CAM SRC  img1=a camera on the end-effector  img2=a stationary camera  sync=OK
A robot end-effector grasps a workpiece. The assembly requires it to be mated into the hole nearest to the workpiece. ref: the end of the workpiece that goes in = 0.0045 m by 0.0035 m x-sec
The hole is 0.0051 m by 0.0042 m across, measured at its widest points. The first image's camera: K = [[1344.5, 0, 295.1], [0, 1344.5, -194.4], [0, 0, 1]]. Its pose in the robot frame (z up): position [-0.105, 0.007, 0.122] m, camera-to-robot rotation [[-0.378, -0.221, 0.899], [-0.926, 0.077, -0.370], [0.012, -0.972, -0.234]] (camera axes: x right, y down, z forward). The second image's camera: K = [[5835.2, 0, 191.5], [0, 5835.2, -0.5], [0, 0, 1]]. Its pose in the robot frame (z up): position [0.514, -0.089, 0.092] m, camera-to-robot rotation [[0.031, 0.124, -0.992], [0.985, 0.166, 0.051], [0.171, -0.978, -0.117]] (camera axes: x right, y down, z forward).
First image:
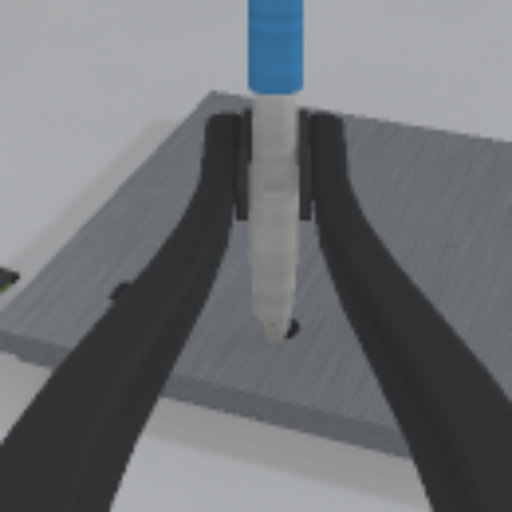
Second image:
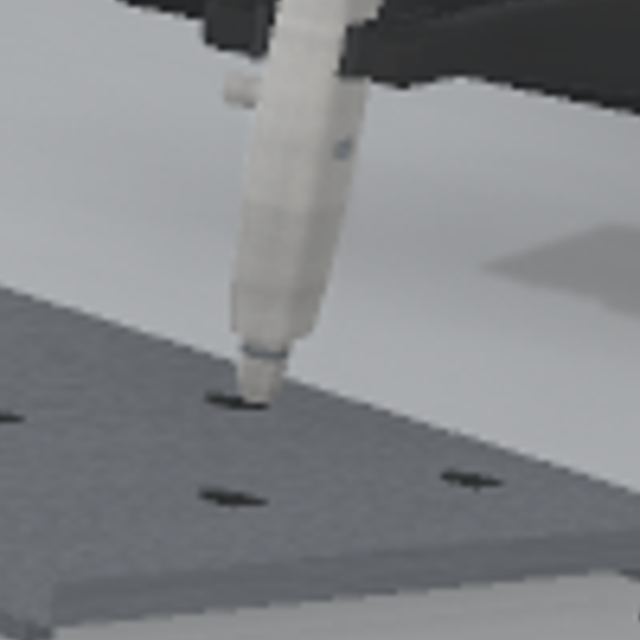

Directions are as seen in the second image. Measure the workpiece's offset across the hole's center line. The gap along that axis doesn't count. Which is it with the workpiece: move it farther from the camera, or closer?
Move it closer to the camera, 2.1 mm.
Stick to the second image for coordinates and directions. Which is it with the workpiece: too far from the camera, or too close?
Too far from the camera, 2.1 mm.
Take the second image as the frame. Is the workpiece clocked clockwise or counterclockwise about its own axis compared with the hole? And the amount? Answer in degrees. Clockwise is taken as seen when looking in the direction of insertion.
Hard to tell from this view: somewhere between 3° counterclockwise and 47° counterclockwise. A closer look or another angle would help.
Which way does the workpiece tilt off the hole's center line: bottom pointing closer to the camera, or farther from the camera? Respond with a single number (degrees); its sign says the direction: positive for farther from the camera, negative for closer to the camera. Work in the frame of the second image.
0
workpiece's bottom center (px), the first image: [273, 337]
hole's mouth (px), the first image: [280, 327]
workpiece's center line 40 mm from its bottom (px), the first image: [275, 72]
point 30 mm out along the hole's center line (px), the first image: [282, 133]
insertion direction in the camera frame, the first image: [-0.01, 0.97, 0.23]
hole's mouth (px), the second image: [236, 403]
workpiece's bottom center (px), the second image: [259, 400]
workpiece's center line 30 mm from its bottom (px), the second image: [323, 39]
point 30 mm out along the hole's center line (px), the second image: [300, 41]
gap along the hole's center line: 0.2 mm
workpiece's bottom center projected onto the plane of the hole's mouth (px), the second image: [259, 402]
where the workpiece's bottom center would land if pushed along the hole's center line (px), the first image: [273, 338]
